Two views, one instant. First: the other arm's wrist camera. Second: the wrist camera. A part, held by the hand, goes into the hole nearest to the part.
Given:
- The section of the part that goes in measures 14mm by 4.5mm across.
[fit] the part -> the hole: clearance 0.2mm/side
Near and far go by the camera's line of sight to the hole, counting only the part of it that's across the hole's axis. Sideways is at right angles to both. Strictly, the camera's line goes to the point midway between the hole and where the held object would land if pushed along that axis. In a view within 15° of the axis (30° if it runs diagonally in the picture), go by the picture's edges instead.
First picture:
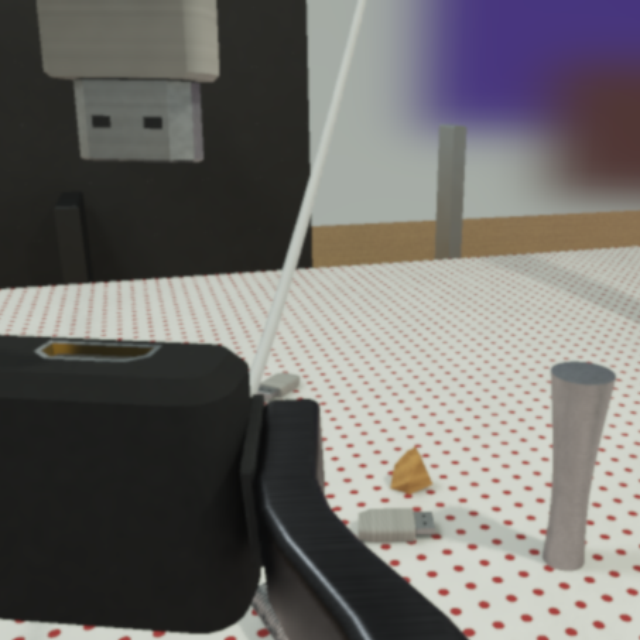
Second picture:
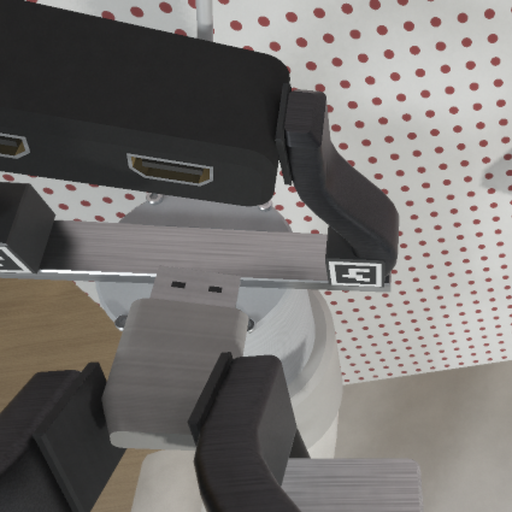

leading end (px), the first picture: (139, 160)
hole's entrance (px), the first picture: (94, 351)
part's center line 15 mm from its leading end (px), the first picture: (129, 22)
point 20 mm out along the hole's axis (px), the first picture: (74, 199)
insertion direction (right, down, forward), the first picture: [-0.01, 0.94, 0.34]
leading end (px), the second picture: (200, 277)
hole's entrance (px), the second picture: (171, 171)
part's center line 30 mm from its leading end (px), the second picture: (168, 417)
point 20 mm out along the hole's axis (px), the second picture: (150, 245)
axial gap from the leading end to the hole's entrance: 25 mm
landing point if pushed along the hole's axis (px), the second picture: (221, 184)
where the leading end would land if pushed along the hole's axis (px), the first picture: (159, 359)

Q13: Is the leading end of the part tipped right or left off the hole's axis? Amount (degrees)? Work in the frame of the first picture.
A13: left, 2°

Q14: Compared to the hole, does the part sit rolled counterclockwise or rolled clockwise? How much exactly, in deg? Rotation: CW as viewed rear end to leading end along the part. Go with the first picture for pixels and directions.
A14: clockwise, 3°

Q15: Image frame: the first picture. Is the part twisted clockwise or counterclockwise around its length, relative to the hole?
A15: clockwise

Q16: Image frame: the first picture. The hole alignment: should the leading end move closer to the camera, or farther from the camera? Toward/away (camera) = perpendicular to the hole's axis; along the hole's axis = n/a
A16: farther

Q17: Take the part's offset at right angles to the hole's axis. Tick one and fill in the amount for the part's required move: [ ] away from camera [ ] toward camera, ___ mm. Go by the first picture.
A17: Away from camera, 6 mm

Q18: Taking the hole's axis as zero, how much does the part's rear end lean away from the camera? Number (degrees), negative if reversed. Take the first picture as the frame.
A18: 4
